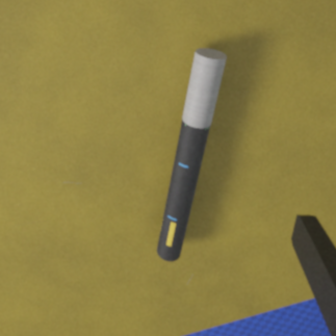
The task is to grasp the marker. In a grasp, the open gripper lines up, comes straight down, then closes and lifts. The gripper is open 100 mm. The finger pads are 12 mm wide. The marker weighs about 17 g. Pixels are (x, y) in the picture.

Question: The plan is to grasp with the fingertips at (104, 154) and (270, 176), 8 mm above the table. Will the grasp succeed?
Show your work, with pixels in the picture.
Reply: Way in: clear.
The fingers overlap it by 8 mm from their tips.
Width at the pads: 15 mm
Once gripped, the pads press on it about 5° from head-on.
Weight: about 17 g
Center of mass: (187, 164), 1 mm horizontally from the middle of where it's gripped
The pads can hold that.
Answer: Yes
